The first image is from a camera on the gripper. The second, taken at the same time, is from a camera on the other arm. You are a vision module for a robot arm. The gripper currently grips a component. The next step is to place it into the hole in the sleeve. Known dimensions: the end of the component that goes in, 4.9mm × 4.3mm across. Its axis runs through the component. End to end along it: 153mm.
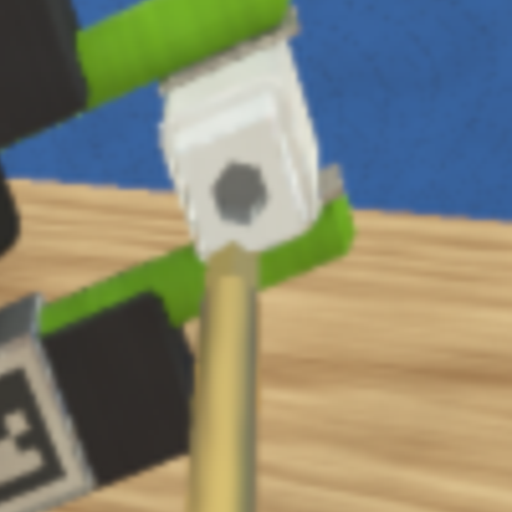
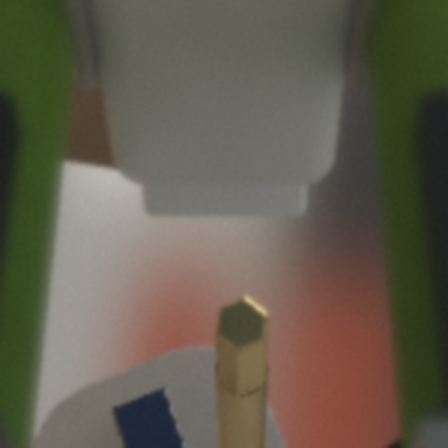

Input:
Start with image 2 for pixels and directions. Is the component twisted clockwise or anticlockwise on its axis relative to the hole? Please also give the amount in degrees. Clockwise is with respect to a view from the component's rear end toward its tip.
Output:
22° clockwise
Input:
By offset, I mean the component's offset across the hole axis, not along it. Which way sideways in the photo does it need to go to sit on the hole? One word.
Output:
left
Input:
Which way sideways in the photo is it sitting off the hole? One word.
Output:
right
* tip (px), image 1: [232, 272]
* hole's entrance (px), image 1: [240, 194]
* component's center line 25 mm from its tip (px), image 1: [227, 372]
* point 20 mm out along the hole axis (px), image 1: [237, 257]
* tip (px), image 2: [241, 323]
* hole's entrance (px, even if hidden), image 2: [225, 152]
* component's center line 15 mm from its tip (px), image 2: [241, 388]
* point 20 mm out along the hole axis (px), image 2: [227, 280]
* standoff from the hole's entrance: 28.7 mm
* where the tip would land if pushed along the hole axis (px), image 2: [242, 151]
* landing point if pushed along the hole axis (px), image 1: [236, 180]
